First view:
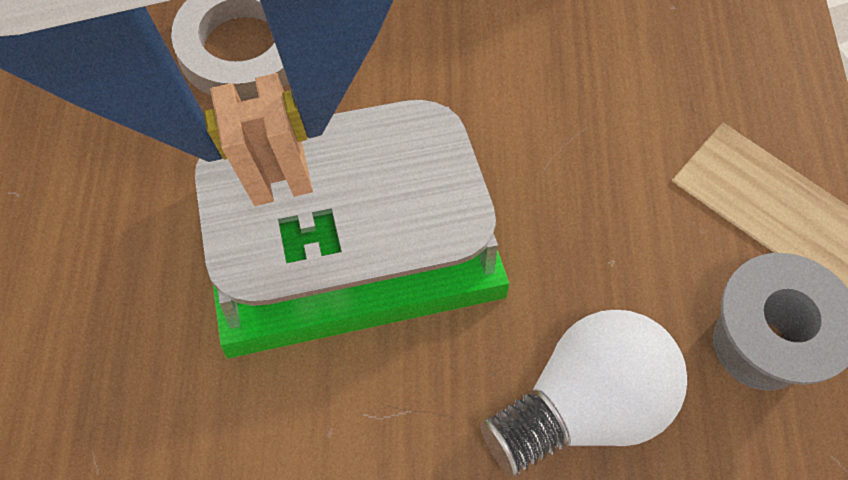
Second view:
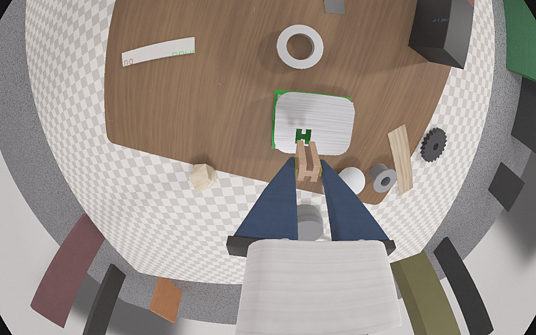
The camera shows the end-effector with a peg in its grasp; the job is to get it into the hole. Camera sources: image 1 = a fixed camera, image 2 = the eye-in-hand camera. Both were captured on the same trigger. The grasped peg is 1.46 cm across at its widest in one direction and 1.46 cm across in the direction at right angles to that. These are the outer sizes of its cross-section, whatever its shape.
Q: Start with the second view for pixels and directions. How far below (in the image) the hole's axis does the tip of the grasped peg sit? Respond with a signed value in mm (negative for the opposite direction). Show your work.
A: Leading end at (304, 147), hole at (303, 136)
Gap along the axis ≈ 31.0 mm
Pushed straight in, it lands at (298, 138)
Its miss has a component of 1.8 px toward the bottom of the picture
Scale that way ≈ 0.98 px/mm
Offset = 1.8 / 0.98 = 1.8 mm
So: 1.8
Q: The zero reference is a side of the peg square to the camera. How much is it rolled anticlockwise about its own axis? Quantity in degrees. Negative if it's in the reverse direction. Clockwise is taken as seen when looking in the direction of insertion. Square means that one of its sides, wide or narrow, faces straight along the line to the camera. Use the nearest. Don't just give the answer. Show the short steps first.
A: Across its leading end, its midline runs from (296, 147) to (313, 148)
Square to the camera, that would run from (296, 149) to (313, 146)
So it's rolled about 16° clockwise
So: -16
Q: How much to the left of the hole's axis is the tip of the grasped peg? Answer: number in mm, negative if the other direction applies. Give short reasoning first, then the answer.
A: Leading end at (304, 147), hole at (303, 136)
Gap along the axis ≈ 31.0 mm
Pushed straight in, it lands at (298, 138)
Its miss has a component of 4.5 px to the left
Scale that way ≈ 0.99 px/mm
Offset = 4.5 / 0.99 = 4.5 mm
So: 4.5
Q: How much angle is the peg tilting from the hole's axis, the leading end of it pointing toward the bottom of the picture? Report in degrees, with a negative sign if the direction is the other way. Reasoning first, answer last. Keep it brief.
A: Leading end at (304, 147)
30 mm back along its center line: (308, 170)
If it were straight, that would be at (313, 161)
The difference has a component of 9.9 px toward the bottom of the picture
At about 1.32 px/mm, that's 9.9 / 1.32 = 7.5 mm
Its rear end leans asin(7.5 / 30) = 14° that way, so its leading end points toward the top of the picture
So: -14
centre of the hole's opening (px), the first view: (309, 235)
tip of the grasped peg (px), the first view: (278, 173)
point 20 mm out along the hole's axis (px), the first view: (300, 190)
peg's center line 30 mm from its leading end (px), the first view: (253, 117)
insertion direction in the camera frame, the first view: [0.01, 0.57, 0.82]
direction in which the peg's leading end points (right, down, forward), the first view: [0.03, 0.33, 0.94]
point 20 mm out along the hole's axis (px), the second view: (307, 142)
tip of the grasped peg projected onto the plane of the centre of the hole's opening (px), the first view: (294, 244)
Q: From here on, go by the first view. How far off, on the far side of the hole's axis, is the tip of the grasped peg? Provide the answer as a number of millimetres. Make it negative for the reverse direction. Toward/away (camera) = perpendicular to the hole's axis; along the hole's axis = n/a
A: -2.0
